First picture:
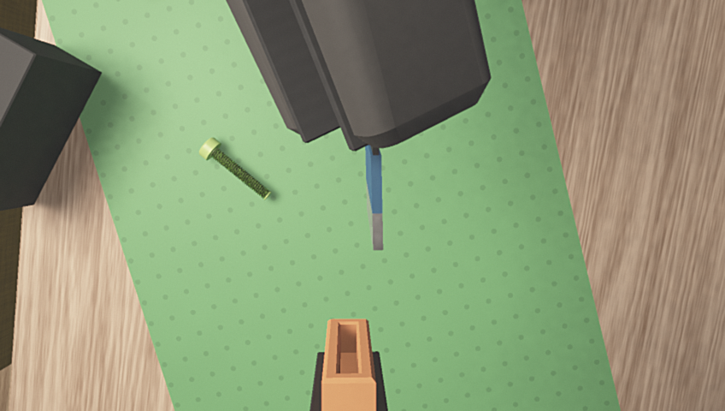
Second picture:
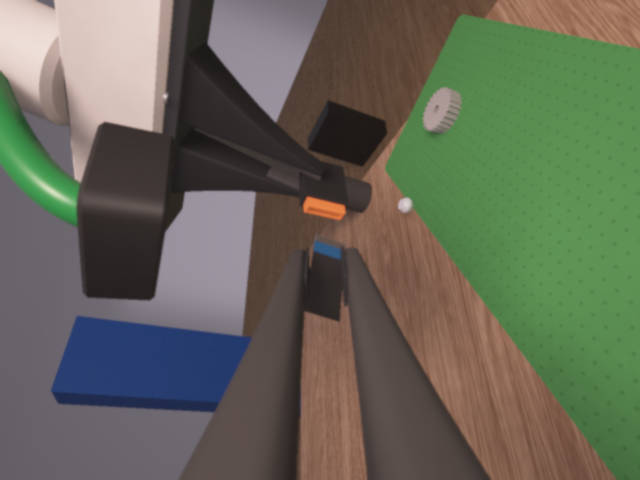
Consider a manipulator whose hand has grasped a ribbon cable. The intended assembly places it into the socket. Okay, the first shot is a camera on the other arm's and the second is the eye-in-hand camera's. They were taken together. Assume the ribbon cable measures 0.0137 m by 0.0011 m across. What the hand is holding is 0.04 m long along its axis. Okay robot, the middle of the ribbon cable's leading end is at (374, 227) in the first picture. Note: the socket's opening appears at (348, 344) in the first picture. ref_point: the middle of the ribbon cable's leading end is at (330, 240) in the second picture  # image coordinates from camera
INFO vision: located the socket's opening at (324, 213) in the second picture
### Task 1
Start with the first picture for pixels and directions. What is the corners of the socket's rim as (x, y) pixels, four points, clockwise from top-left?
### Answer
(340, 322), (356, 322), (358, 372), (338, 372)
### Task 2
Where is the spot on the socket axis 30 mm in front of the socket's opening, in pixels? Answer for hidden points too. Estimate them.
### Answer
(347, 70)
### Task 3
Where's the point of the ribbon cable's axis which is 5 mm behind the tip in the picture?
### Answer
(373, 185)
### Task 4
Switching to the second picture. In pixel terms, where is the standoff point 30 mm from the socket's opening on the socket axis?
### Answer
(329, 266)
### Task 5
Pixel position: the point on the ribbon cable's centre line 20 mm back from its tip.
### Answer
(326, 274)
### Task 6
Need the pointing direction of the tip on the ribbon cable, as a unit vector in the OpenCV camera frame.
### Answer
[0.10, -0.68, 0.72]
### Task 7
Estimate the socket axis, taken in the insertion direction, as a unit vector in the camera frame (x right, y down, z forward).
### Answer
[-0.05, -0.75, 0.66]
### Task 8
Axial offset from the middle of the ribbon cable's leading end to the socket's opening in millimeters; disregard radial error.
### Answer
12.7 mm
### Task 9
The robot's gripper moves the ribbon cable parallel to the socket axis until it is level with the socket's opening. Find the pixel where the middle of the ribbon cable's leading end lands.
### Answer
(328, 219)
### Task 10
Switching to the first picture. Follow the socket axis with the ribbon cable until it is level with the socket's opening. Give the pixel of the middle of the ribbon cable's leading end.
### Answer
(374, 333)
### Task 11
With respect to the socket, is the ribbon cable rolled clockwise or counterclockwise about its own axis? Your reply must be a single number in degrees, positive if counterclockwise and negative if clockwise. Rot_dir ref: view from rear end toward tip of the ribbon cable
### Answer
0
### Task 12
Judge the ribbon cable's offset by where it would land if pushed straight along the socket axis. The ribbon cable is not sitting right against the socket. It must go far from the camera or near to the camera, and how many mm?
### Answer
Near to the camera, by 3.2 mm.
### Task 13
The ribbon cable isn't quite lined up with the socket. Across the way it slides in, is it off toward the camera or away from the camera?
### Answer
away
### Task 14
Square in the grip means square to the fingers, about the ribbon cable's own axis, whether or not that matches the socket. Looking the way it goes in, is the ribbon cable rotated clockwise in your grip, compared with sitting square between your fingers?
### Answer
Yes
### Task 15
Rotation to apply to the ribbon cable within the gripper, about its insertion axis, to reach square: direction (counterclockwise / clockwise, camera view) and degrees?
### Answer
counterclockwise, 22°
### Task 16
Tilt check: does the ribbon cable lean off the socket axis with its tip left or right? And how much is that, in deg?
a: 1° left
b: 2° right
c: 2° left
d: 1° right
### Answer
b
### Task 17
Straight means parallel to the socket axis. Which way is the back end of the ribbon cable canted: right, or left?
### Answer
It's canted left.
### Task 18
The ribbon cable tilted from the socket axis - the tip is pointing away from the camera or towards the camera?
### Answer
Away
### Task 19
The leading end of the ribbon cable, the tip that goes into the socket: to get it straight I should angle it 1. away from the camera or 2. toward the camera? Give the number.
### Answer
2
